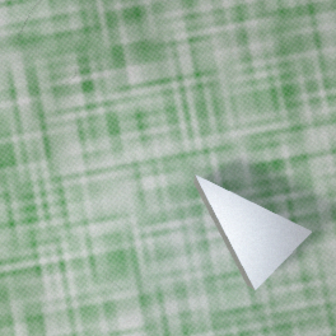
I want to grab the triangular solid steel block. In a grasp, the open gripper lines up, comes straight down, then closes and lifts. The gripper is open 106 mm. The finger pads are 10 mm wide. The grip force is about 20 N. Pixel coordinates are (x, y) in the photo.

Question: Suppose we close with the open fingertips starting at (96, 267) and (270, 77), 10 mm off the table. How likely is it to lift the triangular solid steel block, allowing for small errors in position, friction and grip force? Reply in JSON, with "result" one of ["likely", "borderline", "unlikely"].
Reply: {"result": "borderline"}
